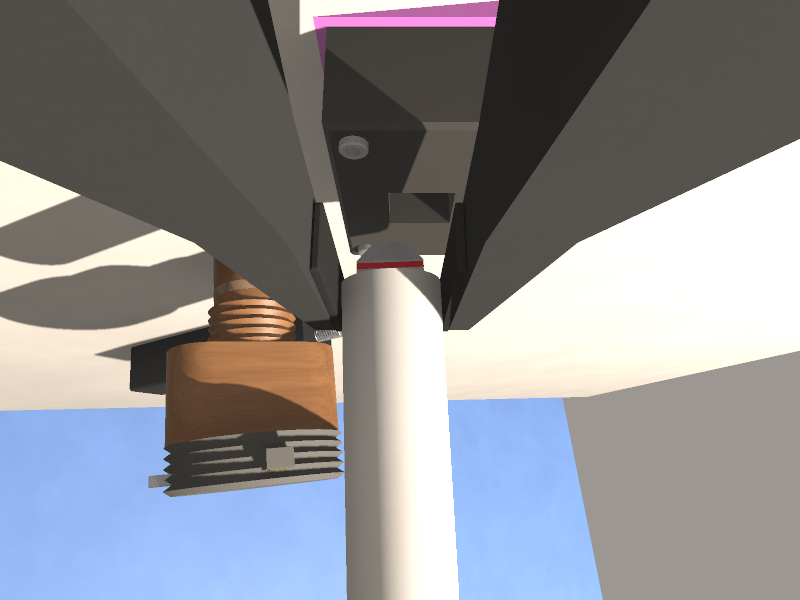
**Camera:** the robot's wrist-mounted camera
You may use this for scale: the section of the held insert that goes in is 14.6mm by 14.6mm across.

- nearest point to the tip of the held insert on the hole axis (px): (421, 247)
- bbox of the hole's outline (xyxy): [388, 193, 455, 222]

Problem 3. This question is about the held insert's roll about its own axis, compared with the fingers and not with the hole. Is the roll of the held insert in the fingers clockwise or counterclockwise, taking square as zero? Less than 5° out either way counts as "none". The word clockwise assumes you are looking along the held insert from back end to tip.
none
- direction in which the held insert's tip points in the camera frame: [-0.04, -0.97, 0.23]
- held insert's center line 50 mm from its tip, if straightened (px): (388, 472)

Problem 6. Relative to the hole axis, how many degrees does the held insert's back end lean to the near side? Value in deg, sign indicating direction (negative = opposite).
-5

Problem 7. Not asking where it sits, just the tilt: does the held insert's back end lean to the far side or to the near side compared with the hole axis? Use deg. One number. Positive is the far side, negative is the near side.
5

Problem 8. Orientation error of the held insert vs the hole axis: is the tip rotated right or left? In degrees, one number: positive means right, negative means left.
-2

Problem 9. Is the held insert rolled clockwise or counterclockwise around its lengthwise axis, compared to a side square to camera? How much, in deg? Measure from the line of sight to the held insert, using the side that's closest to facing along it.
0°
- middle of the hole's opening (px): (420, 208)

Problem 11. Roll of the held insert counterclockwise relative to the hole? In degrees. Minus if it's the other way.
0
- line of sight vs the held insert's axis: 71°
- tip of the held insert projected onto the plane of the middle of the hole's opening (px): (389, 208)
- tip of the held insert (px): (389, 247)
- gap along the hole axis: 10.1 mm
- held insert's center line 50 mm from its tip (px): (398, 471)
